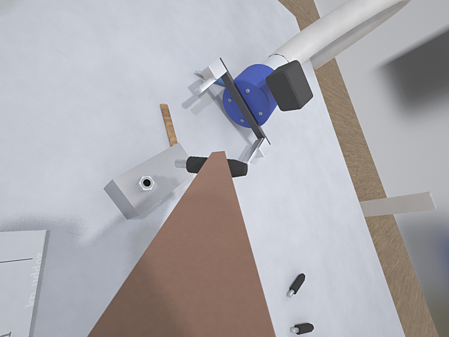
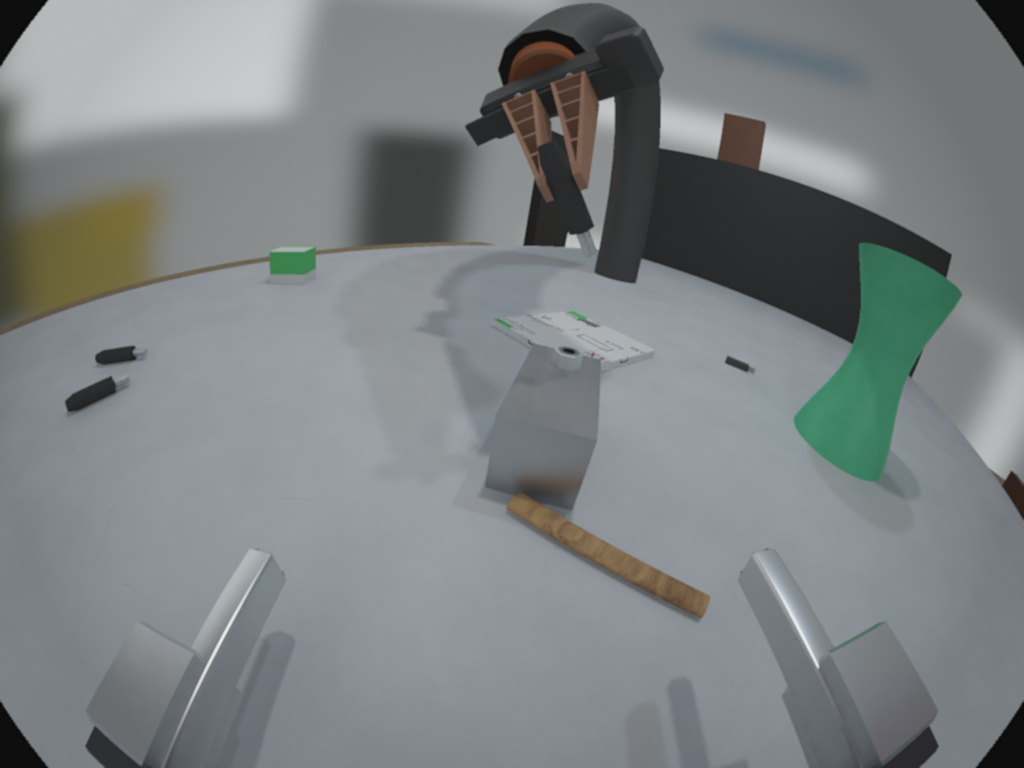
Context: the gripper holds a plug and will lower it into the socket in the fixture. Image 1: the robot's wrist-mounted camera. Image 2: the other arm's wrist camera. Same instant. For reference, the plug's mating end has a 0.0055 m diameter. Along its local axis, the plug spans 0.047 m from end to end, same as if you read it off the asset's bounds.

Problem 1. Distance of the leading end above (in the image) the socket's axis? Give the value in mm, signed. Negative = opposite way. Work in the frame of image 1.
3.3

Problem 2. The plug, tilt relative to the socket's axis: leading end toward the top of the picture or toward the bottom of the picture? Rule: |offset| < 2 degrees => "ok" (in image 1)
Up

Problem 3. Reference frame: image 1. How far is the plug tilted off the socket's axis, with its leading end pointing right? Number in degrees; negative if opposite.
-29.5
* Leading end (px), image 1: (176, 163)
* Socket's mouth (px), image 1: (146, 182)
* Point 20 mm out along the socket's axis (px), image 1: (157, 176)
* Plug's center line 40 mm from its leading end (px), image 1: (234, 168)
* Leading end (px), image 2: (591, 255)
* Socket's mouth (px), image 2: (569, 351)
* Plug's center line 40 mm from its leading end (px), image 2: (553, 160)
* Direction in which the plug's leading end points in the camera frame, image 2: [0.40, 0.77, 0.49]
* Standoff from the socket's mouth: 43.4 mm
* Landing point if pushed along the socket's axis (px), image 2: (569, 354)
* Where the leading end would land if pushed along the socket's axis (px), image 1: (151, 179)

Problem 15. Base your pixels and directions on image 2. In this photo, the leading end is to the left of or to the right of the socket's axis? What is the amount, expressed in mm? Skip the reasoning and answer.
Right, 0.4 mm
